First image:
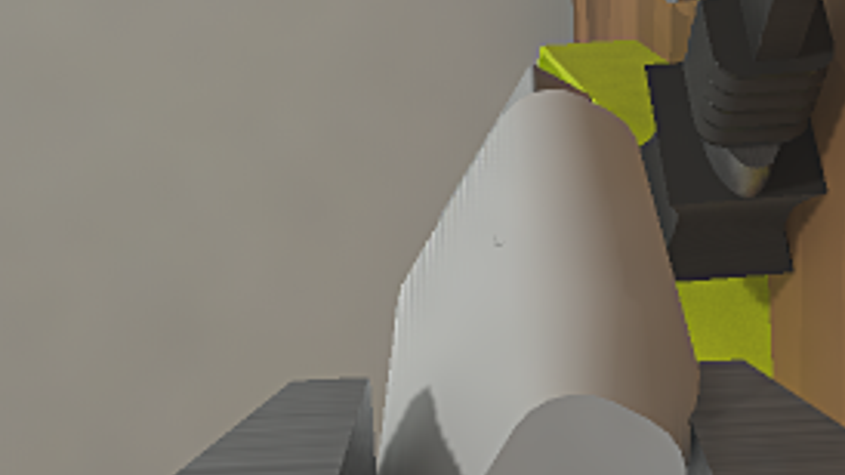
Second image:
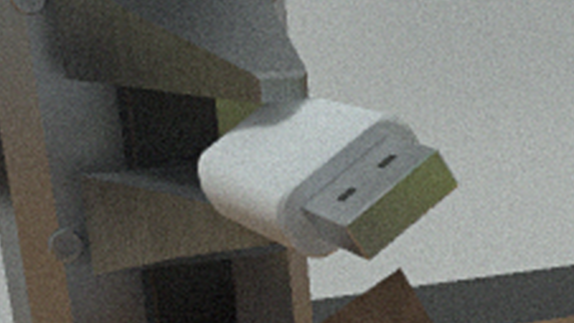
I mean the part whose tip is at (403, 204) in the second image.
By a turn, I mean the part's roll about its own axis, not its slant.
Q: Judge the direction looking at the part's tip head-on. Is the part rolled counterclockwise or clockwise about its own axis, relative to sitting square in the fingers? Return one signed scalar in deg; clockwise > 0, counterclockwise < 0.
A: -32
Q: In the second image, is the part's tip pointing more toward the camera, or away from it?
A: toward
